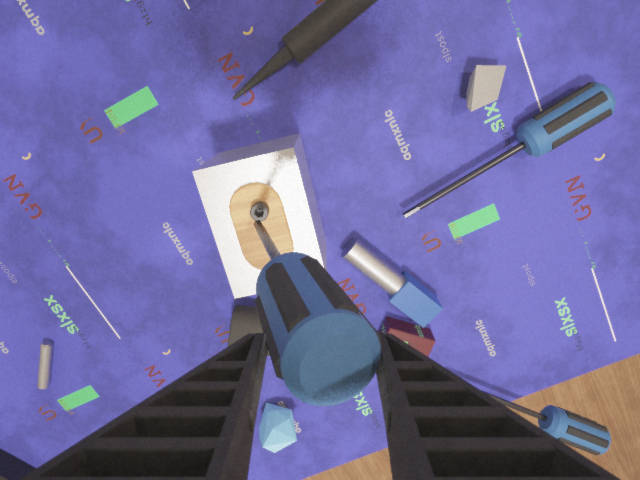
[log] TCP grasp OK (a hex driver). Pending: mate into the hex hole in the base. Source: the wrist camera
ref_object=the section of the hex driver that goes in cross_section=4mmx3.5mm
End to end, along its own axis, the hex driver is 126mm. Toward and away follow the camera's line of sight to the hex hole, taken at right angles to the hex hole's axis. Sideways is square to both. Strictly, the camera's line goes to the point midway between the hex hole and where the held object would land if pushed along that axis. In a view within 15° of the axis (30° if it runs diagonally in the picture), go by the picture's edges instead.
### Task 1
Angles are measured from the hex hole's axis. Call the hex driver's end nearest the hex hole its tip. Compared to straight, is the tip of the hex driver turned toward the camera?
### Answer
No
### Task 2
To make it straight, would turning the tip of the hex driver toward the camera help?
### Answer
Yes
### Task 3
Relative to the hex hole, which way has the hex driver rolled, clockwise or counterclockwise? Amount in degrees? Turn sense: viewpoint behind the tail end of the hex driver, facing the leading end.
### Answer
Can't tell exactly from this view: somewhere between 26 degrees clockwise and 3 degrees counterclockwise. A closer look or another angle would help.
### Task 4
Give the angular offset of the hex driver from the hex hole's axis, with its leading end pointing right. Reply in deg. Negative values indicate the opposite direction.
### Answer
-12
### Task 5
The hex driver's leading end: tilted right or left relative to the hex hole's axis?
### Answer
left
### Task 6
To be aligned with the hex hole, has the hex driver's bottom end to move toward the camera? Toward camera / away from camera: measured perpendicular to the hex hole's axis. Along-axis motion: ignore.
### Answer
yes
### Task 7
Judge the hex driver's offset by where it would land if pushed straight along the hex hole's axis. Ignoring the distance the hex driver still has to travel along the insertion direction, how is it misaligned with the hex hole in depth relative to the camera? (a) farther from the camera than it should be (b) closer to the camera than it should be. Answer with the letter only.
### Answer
a
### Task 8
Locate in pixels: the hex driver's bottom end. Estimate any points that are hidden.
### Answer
(257, 223)
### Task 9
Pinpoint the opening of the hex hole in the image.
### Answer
(259, 213)
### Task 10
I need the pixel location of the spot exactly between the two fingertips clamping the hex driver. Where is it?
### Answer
(319, 342)
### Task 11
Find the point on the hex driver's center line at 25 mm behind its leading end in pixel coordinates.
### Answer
(265, 237)
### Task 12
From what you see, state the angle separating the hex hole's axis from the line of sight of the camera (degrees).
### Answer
18
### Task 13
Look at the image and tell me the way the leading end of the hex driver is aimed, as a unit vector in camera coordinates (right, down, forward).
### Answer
[-0.25, -0.26, 0.93]
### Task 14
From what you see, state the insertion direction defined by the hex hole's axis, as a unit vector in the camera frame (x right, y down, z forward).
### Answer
[0.01, -0.34, 0.94]
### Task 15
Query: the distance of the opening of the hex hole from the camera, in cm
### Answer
21.6 cm
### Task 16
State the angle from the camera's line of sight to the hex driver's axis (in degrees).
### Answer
15
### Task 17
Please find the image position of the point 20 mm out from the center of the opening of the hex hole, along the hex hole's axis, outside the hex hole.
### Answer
(252, 226)
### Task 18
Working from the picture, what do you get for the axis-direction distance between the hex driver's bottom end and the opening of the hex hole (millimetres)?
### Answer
9.4
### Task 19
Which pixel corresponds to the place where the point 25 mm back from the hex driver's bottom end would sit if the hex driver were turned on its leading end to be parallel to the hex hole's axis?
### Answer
(248, 242)
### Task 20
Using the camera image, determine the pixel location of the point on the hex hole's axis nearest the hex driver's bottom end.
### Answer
(256, 219)
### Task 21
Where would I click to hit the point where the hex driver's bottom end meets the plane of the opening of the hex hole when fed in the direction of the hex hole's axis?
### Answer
(260, 217)
